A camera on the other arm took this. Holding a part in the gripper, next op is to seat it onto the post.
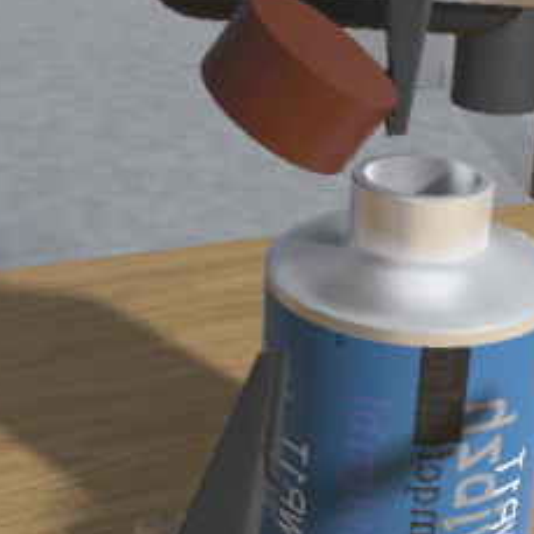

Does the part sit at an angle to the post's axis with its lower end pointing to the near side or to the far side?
Far side
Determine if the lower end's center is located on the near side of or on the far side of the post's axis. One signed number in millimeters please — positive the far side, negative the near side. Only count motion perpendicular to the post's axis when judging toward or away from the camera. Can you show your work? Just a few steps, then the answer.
Lower end at (274, 114), post at (423, 174)
Gap along the axis ≈ 12.0 mm
Pushed straight on, it lands at (273, 171)
Its miss has a component of 5.0 px to the near side
Scale that way ≈ 1.6 px/mm
Offset = 5.0 / 1.6 = 3.1 mm
So: -3.1
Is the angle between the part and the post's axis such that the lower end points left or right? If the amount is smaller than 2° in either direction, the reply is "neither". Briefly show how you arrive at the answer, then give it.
Lower end at (274, 114)
10 mm back along its center line: (303, 76)
If it were straight, that would be at (275, 65)
The difference has a component of 28.0 px right
At about 5.06 px/mm, that's 28.0 / 5.06 = 5.5 mm
Its rear end leans asin(5.5 / 10) = 33° that way, so its lower end points left
So: Left
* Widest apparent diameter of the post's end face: 137 px
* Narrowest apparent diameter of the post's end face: 45 px
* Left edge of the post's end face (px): (354, 170)
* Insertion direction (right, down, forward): [-0.06, 0.91, 0.42]
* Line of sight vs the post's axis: 71°
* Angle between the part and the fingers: 88°
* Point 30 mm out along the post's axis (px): (435, 31)
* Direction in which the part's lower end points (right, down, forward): [-0.60, 0.69, 0.40]
